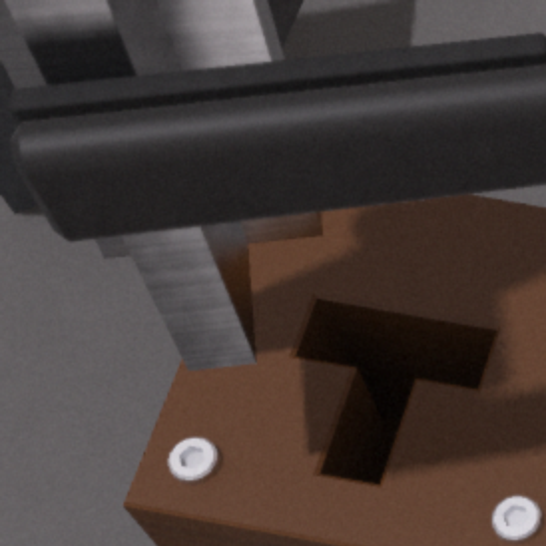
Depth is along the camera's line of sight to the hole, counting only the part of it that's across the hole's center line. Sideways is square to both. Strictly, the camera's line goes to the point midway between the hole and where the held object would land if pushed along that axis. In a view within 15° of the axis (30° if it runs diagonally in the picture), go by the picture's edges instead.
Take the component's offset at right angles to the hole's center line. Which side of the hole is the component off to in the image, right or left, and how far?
Left, 8.0 mm
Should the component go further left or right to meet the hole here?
right
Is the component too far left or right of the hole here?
left
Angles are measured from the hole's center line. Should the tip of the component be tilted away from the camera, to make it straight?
No
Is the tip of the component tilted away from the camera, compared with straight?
Yes
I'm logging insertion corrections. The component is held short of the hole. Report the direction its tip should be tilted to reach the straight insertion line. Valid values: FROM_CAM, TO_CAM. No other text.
TO_CAM
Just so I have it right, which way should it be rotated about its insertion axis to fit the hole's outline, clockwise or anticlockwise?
Clockwise
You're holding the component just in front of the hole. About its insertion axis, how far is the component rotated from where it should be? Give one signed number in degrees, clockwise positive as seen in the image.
-22°
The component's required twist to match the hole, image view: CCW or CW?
CW
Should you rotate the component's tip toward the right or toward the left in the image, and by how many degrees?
Toward the right, 4°
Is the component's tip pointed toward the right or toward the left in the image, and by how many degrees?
Toward the left, 4°
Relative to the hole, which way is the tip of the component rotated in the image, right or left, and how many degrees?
Left, 4 degrees
